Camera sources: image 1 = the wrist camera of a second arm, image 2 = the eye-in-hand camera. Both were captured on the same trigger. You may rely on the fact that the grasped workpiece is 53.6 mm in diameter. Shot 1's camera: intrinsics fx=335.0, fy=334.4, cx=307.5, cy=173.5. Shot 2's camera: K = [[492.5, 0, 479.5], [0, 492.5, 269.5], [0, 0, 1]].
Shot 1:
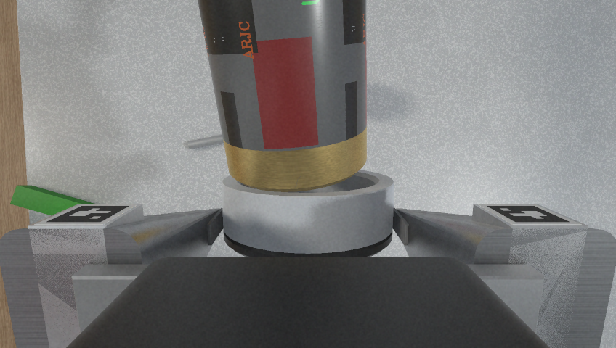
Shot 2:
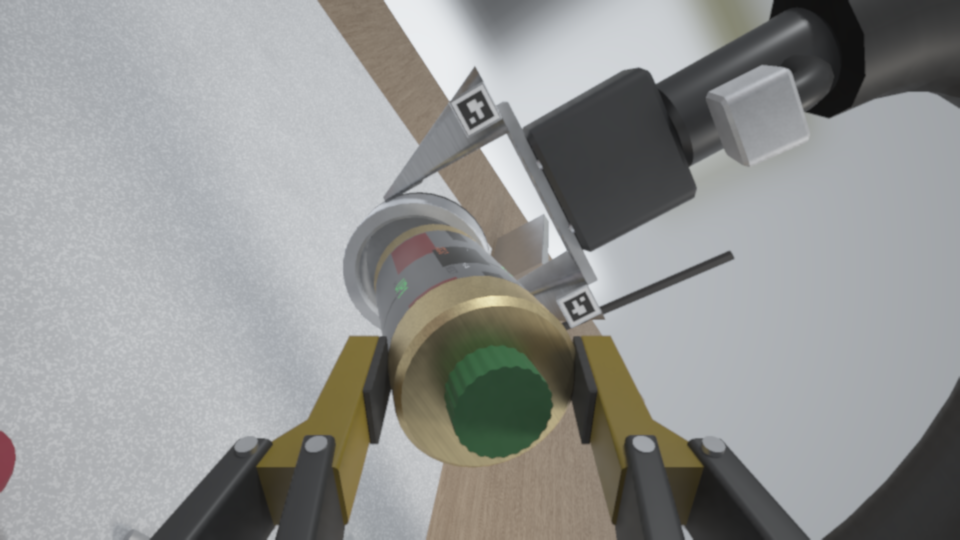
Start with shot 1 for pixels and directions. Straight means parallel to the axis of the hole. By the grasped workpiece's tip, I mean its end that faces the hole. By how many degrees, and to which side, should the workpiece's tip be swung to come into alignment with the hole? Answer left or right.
4 degrees, left
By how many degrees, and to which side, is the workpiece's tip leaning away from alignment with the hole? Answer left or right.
4 degrees, right
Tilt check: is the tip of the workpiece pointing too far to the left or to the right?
right
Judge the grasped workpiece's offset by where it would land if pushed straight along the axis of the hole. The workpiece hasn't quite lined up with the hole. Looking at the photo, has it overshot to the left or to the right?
It has overshot to the left.
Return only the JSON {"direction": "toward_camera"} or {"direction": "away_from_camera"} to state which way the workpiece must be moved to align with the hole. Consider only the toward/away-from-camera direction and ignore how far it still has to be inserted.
{"direction": "away_from_camera"}
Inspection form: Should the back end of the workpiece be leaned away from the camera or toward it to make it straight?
The back end should be leaned 14° away from the camera.
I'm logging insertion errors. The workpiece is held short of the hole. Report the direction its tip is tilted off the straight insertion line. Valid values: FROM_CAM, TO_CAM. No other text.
FROM_CAM
